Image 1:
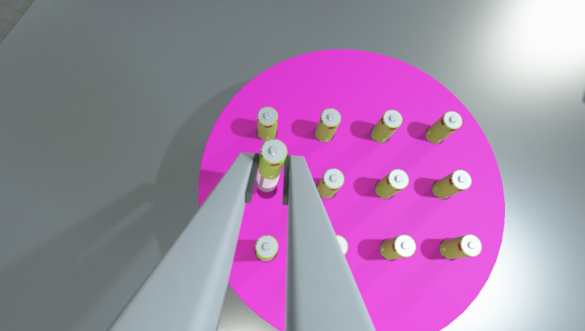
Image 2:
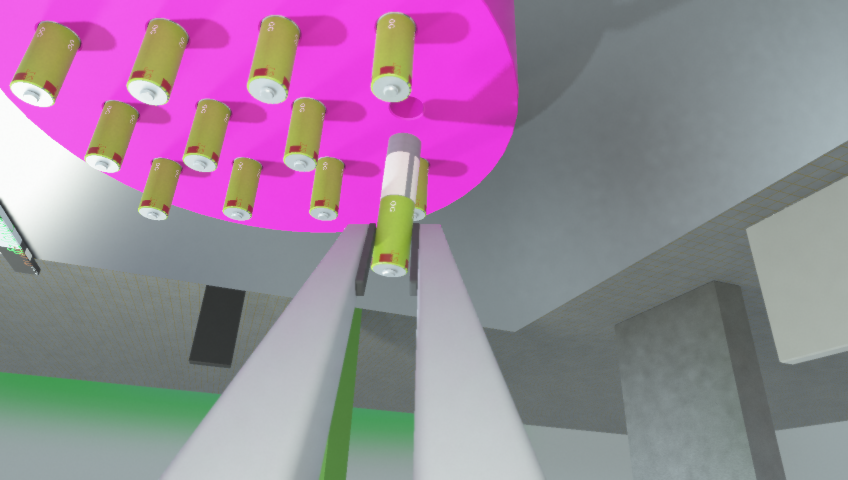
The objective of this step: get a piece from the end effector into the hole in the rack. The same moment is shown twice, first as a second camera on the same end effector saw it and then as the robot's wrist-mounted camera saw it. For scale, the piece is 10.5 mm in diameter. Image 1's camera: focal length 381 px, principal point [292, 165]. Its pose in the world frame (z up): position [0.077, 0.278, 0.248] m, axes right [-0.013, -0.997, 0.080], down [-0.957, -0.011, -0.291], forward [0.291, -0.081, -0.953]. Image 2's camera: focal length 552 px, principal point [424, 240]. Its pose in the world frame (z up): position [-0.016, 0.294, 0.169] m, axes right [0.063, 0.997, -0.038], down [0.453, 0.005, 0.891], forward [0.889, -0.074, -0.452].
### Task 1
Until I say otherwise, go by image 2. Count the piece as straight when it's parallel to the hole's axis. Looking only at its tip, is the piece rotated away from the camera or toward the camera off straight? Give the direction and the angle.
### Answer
Toward the camera, 2.1°

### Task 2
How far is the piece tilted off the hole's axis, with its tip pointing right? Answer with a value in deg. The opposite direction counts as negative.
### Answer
2.7

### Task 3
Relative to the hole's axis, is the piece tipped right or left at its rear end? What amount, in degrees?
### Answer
2.7° left

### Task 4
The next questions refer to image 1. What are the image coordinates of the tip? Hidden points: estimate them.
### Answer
[266, 181]

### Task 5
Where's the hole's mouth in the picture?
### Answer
[266, 188]

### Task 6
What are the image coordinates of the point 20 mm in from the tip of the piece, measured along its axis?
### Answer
[269, 169]

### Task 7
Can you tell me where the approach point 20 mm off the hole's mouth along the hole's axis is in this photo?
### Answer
[267, 178]

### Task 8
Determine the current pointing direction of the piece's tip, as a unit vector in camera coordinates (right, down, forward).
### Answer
[-0.13, 0.32, 0.94]

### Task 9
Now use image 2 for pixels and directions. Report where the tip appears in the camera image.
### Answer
[405, 141]

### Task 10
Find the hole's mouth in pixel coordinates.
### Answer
[406, 108]

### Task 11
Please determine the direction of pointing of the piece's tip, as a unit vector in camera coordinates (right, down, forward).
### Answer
[0.09, -0.90, 0.42]

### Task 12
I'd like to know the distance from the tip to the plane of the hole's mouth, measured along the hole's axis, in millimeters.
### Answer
13.4

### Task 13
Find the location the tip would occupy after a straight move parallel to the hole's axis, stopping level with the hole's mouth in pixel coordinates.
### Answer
[407, 108]

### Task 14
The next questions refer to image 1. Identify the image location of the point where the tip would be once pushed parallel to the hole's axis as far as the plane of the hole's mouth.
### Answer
[266, 188]
